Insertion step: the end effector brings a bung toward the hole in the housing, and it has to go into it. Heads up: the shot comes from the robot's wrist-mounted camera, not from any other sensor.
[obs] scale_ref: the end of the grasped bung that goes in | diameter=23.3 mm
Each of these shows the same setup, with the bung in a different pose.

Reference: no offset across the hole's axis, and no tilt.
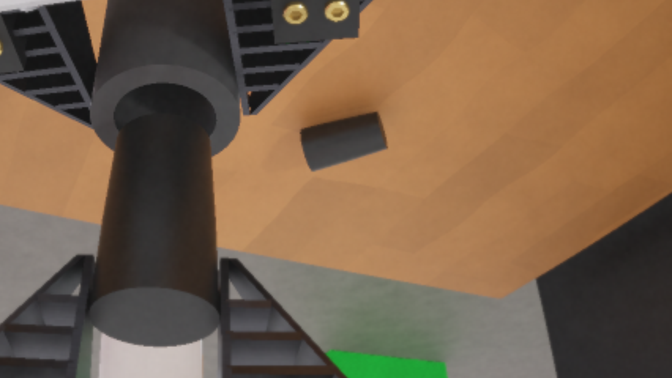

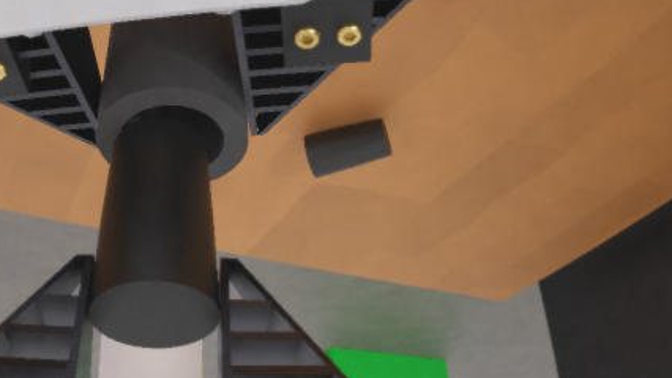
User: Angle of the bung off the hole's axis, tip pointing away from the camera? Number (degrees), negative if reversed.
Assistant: 4

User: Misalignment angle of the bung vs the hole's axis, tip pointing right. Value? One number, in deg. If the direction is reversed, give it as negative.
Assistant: -1

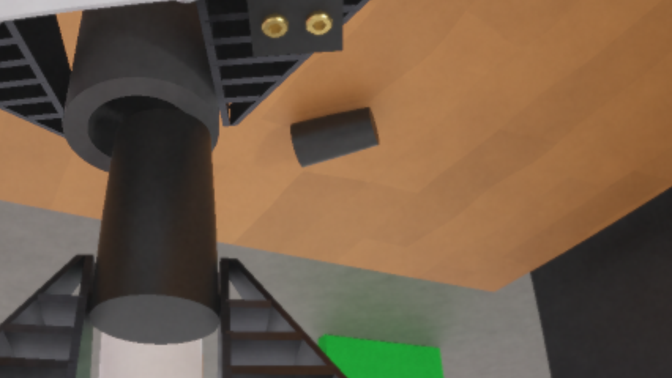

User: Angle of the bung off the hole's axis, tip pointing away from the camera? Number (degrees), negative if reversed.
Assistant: -3

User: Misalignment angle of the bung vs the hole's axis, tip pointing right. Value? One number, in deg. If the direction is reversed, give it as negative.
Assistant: 0
